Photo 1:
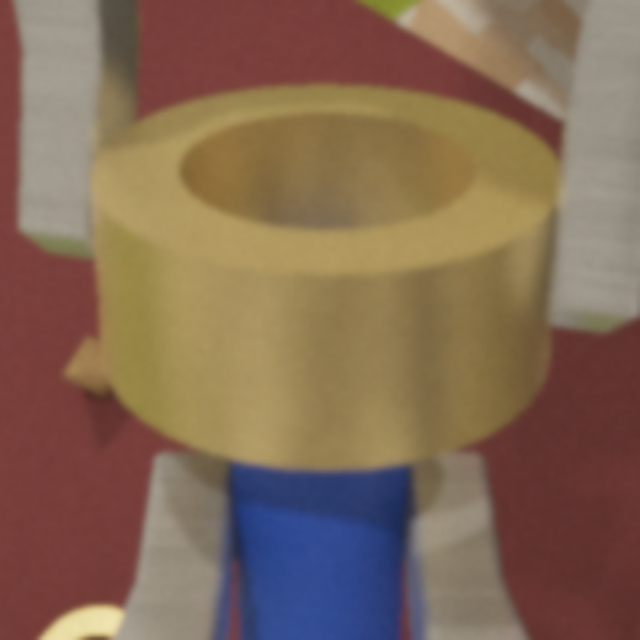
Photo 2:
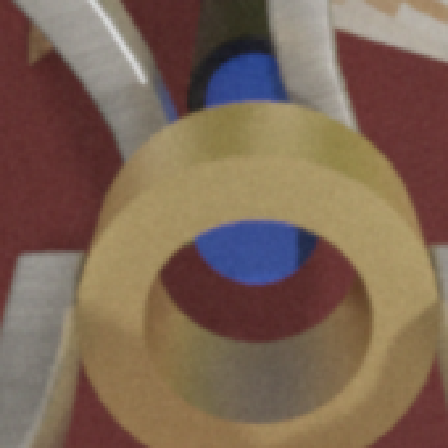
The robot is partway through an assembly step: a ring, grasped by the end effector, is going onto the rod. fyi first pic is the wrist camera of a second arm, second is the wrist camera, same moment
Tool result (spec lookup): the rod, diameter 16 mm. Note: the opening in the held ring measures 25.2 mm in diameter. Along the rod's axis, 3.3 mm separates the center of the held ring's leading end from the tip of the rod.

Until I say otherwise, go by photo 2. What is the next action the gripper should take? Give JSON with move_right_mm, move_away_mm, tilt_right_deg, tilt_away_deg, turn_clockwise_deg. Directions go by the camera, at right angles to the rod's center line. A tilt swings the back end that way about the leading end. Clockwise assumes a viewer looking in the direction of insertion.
{"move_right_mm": -0.1, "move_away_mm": -2.1, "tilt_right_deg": 0, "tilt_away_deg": 0, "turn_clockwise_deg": 0}
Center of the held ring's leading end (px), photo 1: [326, 342]
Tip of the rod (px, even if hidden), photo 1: [320, 385]
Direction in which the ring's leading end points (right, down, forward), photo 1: [0.00, 0.91, 0.41]
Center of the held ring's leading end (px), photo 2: [257, 252]
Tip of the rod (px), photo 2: [256, 226]
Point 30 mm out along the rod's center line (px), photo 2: [258, 354]
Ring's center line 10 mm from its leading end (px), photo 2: [257, 292]
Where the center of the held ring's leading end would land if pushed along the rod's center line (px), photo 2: [257, 240]
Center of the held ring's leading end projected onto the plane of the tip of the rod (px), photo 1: [325, 373]
